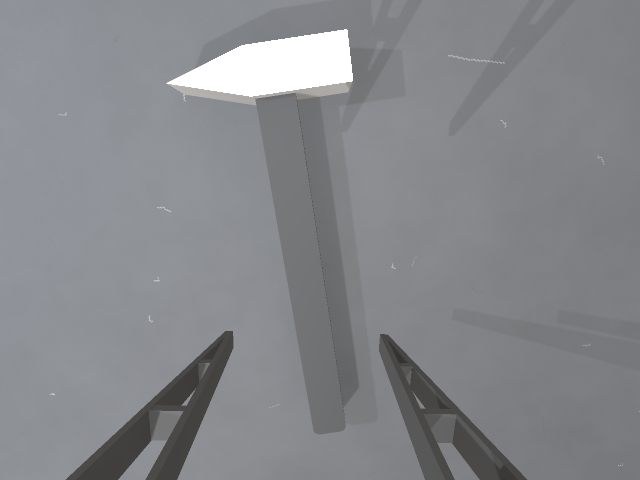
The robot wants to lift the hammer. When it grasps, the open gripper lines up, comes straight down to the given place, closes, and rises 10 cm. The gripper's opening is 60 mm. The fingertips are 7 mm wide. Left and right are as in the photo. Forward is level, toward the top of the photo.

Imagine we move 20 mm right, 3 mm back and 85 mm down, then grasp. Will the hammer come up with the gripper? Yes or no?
No
